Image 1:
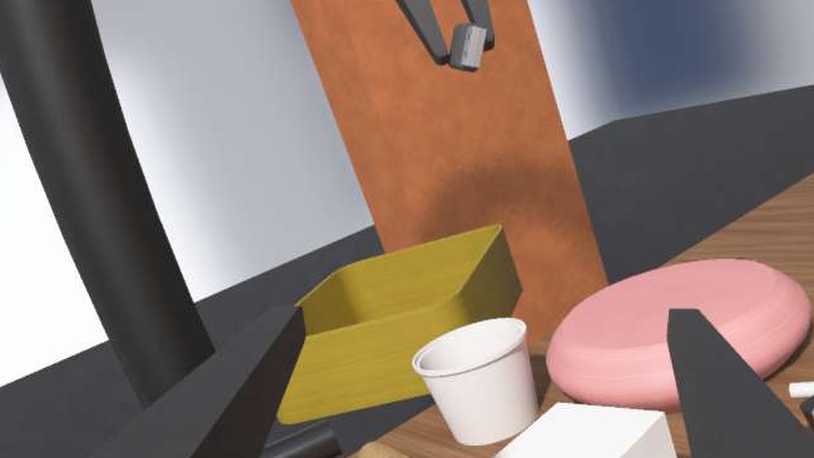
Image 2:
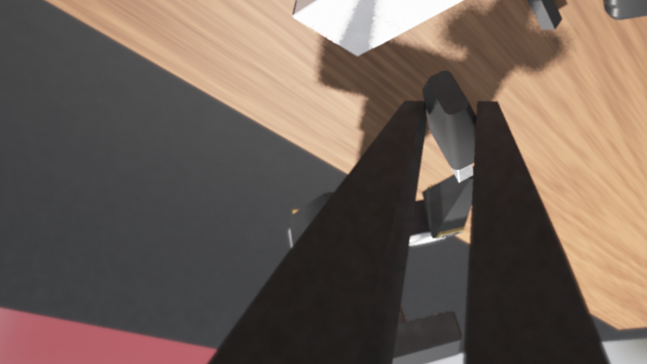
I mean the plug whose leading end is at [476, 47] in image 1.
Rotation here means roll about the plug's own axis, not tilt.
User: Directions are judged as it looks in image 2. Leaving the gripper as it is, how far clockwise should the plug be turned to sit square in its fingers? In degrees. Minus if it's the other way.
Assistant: 29
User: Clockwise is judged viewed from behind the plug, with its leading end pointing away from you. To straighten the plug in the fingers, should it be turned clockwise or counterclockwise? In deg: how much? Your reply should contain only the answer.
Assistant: clockwise, 29 deg
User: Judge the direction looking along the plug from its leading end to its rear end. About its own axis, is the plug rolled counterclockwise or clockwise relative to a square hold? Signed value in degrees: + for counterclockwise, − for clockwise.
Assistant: -29
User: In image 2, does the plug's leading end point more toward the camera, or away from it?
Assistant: away
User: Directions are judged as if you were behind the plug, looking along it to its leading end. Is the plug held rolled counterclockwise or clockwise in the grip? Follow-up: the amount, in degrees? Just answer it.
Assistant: counterclockwise, 29 deg
